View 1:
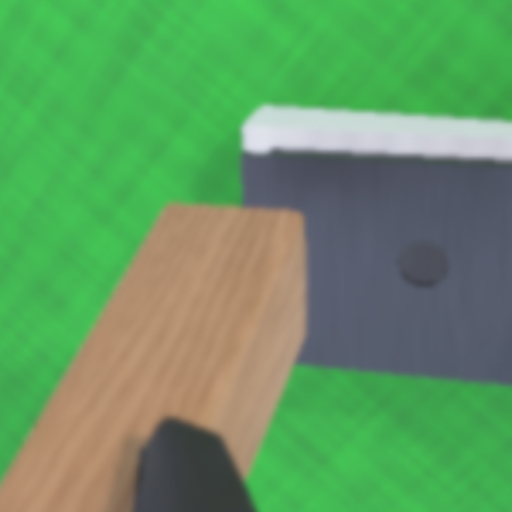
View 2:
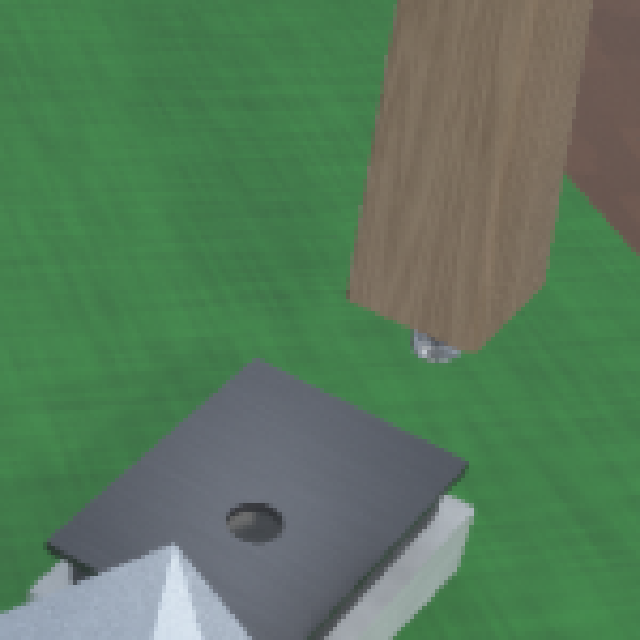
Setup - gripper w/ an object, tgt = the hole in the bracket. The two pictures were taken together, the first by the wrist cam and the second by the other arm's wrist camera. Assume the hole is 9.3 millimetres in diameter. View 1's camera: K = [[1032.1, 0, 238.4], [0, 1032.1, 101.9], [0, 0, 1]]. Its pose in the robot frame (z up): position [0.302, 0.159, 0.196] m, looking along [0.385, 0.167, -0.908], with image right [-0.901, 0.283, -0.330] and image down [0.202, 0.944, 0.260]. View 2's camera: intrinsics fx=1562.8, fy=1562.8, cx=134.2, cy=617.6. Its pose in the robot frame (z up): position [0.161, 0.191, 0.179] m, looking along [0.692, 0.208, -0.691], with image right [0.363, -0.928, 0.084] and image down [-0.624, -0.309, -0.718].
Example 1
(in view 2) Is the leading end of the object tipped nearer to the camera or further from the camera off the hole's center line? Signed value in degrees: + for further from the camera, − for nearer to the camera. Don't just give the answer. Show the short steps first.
Leading end at (435, 347)
50 mm back along its center line: (487, 44)
If it were straight, that would be at (500, 44)
The difference has a component of 1.4 px nearer to the camera
At about 3.76 px/mm, that's 1.4 / 3.76 = 0.4 mm
Its rear end leans asin(0.4 / 50) = 0° that way
Answer: 0
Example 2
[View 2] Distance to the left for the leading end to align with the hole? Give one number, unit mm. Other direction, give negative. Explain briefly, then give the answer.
Leading end at (435, 347), hole at (255, 522)
Gap along the axis ≈ 24.8 mm
Pushed straight in, it lands at (410, 466)
Its miss has a component of 143.5 px to the right
Scale that way ≈ 6.16 px/mm
Offset = 143.5 / 6.16 = 23.3 mm
Answer: 23.3
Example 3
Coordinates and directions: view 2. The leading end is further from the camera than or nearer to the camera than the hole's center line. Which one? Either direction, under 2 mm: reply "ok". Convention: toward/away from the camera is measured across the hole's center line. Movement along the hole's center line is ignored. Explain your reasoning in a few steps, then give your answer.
View 2: leading end at (435, 347), hole at (255, 522)
View 1: leading end at (248, 243), hole at (423, 264)
Let g be the gap along the axis, d the offset away from view 2's camera, and s the offset to the right in view 2
s ≈ 23.3 mm
In view 2 it looks 29.9 mm out along the axis: 0.71 g + 0.7 d - 0.05 s = 29.9
In view 1 it looks -28.7 mm across the axis (right is positive): -0.83 d - 0.55 s = -28.7
Solving: g = 24.9 mm, d = 19.1 mm
Answer: Further
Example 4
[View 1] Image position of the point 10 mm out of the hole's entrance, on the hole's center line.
(419, 287)
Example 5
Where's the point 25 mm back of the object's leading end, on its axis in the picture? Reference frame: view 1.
(212, 316)
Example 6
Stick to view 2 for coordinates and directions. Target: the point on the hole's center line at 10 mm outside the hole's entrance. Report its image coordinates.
(260, 477)
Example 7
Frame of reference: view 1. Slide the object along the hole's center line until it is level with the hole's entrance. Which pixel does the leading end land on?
(278, 192)
